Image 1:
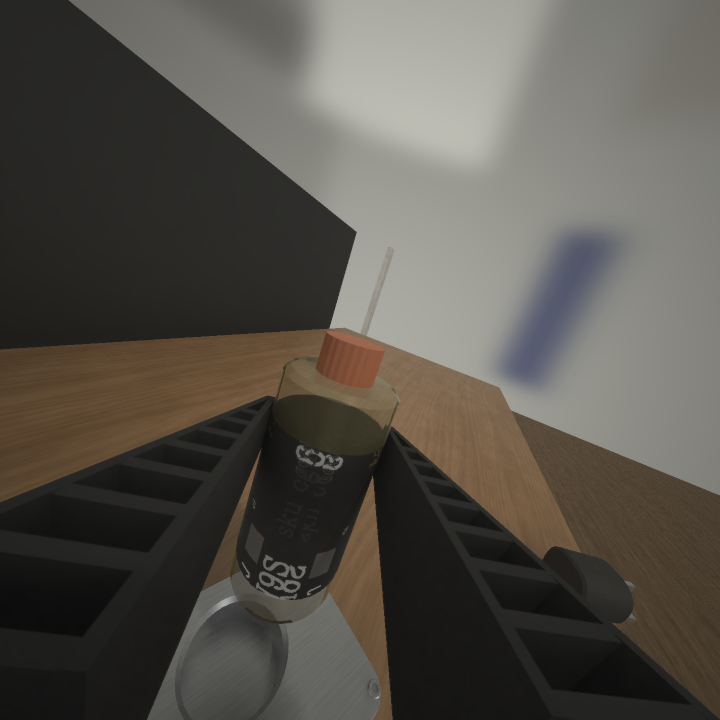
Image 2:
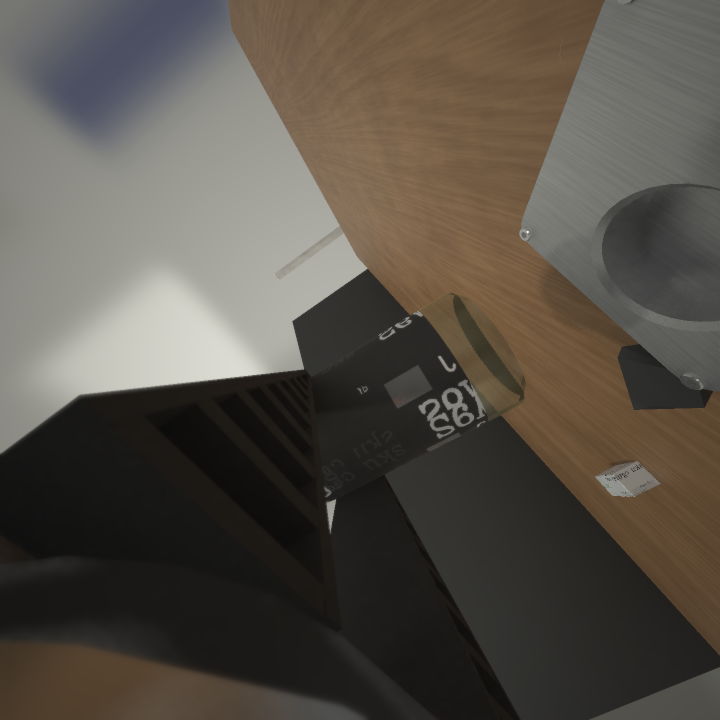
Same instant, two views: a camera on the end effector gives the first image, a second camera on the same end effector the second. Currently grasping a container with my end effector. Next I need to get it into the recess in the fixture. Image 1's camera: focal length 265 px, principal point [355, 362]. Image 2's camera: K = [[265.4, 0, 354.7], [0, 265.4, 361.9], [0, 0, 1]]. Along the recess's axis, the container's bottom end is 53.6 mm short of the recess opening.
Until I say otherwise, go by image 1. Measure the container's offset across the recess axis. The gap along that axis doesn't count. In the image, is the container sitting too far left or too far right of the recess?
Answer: Right
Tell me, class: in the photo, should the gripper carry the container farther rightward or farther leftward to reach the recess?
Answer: It should carry it farther leftward.
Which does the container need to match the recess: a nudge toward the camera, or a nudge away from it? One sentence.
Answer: It needs a nudge toward the camera.
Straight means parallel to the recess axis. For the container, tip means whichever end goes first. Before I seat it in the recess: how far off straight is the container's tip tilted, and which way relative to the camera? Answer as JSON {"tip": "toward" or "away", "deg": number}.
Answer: {"tip": "toward", "deg": 3.8}
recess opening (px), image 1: [236, 652]
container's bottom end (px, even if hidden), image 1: [283, 567]
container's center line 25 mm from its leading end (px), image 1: [300, 515]
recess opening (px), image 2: [666, 265]
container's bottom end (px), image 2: [485, 344]
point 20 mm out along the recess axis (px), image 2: [599, 305]
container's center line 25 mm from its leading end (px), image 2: [412, 385]
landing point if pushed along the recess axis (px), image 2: [657, 238]
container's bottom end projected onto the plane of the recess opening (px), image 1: [256, 653]
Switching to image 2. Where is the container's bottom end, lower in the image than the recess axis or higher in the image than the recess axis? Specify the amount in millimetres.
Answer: 7 mm higher
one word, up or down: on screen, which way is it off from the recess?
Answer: up
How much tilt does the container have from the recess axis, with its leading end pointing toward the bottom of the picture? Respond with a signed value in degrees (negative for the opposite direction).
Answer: 2.4
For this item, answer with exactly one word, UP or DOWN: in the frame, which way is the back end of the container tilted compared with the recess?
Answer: UP
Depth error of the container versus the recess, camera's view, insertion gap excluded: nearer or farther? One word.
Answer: nearer
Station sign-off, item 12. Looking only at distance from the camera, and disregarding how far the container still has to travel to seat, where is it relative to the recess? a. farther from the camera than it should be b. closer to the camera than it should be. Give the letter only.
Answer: b
